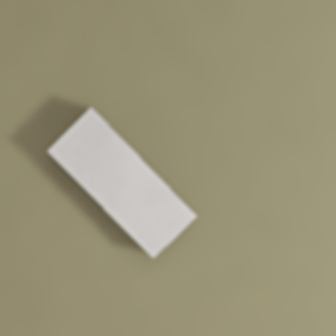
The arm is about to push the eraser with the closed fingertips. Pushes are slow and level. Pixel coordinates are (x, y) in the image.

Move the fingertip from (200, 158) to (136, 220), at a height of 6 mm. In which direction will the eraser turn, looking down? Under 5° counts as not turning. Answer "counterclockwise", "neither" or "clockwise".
clockwise
